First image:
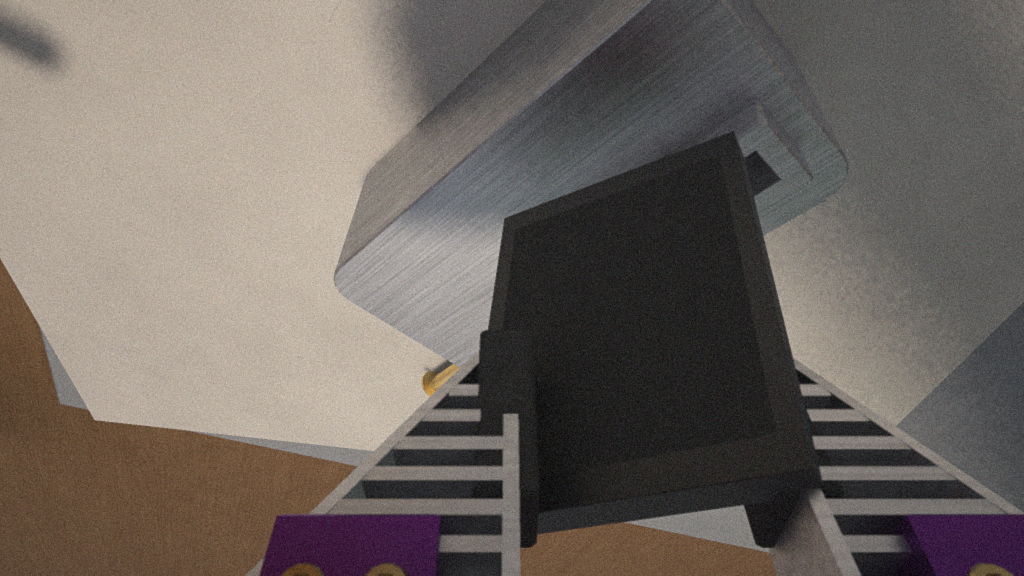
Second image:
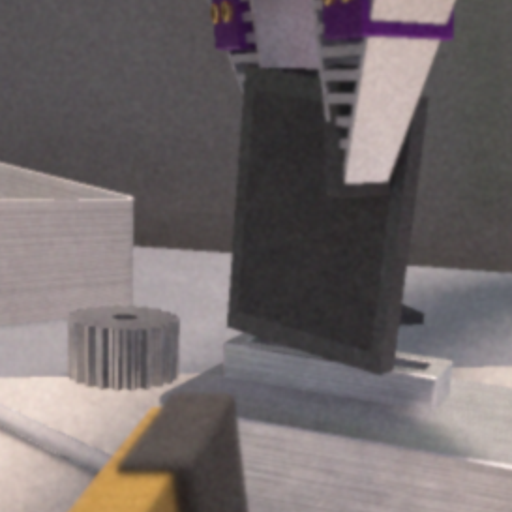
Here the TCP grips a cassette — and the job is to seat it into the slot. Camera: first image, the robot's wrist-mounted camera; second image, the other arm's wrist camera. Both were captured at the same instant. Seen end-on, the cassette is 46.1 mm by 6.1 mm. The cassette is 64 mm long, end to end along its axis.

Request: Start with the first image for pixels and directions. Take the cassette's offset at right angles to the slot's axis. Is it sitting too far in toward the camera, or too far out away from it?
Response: Too far in toward the camera
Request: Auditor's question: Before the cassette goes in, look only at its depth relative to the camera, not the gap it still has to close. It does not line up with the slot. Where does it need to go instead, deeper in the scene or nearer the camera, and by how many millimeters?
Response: Deeper in the scene, 17 mm
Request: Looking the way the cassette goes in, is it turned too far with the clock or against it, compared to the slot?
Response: With it
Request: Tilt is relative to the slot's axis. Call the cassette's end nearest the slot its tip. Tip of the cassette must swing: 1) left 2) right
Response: 1
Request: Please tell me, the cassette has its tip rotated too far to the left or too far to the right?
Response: Too far to the right.
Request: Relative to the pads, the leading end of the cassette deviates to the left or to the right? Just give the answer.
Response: right
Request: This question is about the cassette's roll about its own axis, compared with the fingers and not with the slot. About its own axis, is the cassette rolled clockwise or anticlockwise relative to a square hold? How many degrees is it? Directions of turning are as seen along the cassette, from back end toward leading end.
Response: 30 deg anticlockwise
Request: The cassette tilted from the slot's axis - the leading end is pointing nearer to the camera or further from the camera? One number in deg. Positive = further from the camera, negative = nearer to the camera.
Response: 0
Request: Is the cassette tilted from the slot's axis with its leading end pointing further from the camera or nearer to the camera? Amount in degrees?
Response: 0 deg
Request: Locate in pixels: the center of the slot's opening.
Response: (662, 231)
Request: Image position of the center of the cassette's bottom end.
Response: (616, 189)
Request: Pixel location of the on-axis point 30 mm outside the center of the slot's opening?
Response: (680, 343)
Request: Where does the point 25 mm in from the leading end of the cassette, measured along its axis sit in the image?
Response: (619, 284)
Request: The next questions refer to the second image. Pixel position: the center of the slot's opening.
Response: (340, 351)
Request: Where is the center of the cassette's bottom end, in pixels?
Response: (307, 348)
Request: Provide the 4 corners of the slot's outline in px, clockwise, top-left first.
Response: (246, 341), (260, 334), (432, 362), (424, 370)
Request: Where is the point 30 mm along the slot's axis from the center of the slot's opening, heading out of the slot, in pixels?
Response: (348, 239)
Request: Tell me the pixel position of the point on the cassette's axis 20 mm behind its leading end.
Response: (315, 269)
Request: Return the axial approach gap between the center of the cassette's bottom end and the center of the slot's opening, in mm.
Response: 5
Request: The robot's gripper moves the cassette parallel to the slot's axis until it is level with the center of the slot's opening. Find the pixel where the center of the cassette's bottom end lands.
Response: (306, 367)
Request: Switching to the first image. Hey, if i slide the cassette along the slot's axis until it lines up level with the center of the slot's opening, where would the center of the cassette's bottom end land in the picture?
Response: (615, 173)
